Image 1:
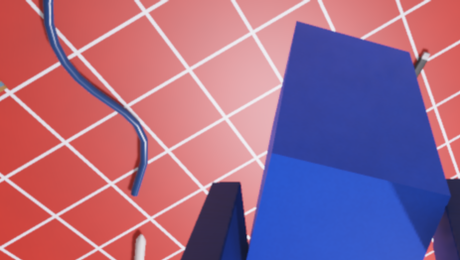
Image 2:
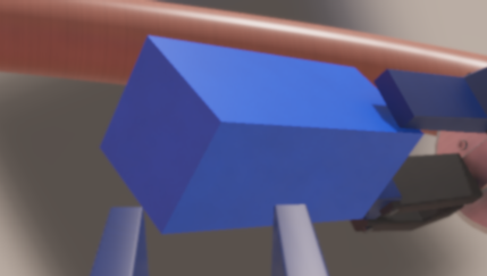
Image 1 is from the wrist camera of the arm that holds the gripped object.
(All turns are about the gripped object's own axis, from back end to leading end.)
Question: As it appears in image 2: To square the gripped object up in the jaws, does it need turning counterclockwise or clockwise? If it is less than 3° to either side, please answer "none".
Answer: Clockwise

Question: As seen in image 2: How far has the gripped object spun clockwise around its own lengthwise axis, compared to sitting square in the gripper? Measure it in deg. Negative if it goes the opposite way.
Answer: -16.2
